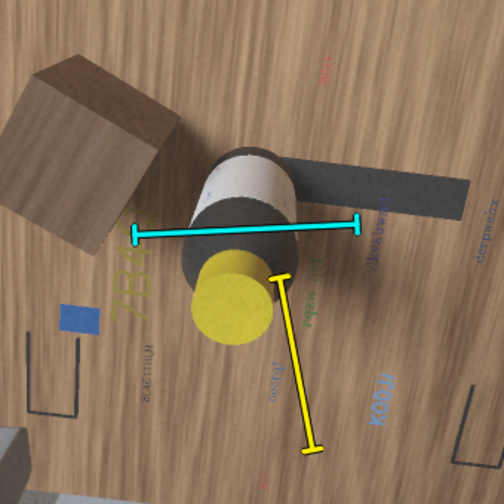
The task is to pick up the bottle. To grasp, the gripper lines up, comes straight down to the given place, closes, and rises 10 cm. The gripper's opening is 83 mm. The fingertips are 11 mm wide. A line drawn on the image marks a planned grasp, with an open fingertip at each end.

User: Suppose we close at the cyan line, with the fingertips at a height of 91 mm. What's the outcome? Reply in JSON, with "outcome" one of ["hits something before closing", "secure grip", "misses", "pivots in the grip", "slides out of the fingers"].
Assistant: {"outcome": "slides out of the fingers"}
